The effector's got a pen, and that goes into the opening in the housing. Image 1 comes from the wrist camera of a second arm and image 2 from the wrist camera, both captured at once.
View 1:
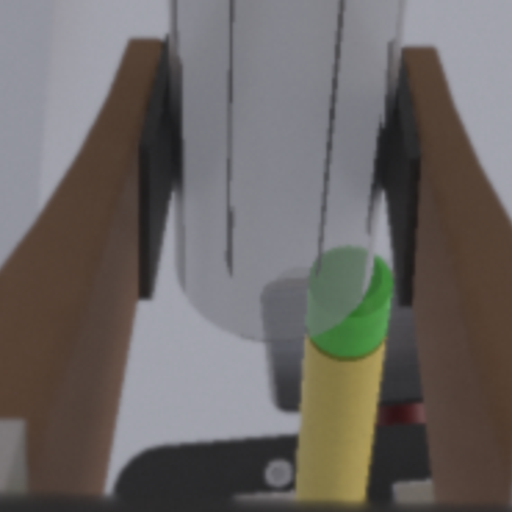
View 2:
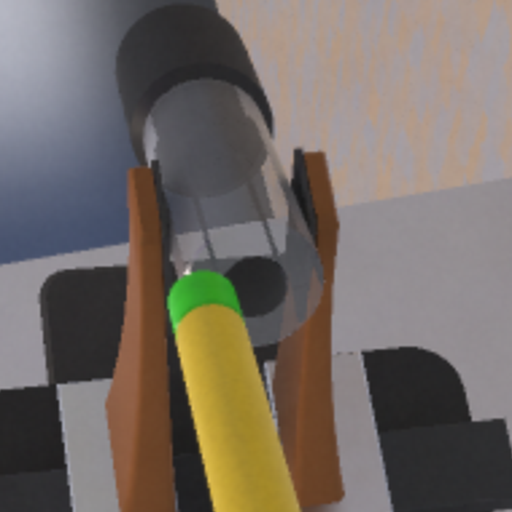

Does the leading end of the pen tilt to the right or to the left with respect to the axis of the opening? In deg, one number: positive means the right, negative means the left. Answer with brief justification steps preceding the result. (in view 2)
Leading end at x=201, y=297
30 mm back along its center line: x=238, y=439
If it were straight, that would be at x=242, y=446
The difference has a component of 2.1 px to the left
At about 10.05 px/mm, that's 2.1 / 10.05 = 0.2 mm
Its back end leans asin(0.2 / 30) = 0° that way
So: 0

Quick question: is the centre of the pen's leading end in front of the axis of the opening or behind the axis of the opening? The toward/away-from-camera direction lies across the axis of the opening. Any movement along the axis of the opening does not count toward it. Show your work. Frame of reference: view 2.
Leading end at x=201, y=297, opening at x=254, y=287
Gap along the axis ≈ 7.8 mm
Pushed straight in, it lands at x=192, y=264
Its miss has a component of 39.5 px toward the viewer
Scale that way ≈ 7.43 px/mm
Offset = 39.5 / 7.43 = 5.3 mm
So: In front

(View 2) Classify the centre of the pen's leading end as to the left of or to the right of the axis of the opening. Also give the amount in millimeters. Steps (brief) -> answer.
Leading end at x=201, y=297, opening at x=254, y=287
Gap along the axis ≈ 7.8 mm
Pushed straight in, it lands at x=192, y=264
Its miss has a component of 52.9 px to the left
Scale that way ≈ 8.45 px/mm
Offset = 52.9 / 8.45 = 6.3 mm
So: Left, 6.3 mm

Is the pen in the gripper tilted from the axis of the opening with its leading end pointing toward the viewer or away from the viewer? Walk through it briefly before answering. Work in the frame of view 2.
If it were straight, the pen would be seen about 30° from end-on
It's seen about 29° from end-on
Its back end leans 30 - 29 = 1° toward the viewer, so its leading end points away from the viewer
So: Away

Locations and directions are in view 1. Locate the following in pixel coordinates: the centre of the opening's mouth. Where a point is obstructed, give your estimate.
x=273, y=258

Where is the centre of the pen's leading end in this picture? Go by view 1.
x=351, y=275

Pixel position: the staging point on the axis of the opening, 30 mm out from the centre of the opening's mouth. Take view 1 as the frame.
x=264, y=432

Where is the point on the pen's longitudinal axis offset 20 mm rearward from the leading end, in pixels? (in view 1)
x=340, y=383

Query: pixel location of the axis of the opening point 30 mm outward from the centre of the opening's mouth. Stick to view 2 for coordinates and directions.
x=300, y=426

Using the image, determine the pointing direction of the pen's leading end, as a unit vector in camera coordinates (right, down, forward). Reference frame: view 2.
[-0.20, -0.62, 0.76]

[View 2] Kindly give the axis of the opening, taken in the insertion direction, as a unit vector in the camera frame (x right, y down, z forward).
[-0.21, -0.64, 0.74]

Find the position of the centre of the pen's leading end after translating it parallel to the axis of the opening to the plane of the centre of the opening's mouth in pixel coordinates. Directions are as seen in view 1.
x=356, y=224

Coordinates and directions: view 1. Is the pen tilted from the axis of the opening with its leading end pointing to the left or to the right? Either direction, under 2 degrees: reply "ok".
ok

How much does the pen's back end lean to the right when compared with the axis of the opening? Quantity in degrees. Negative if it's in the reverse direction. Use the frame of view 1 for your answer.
1
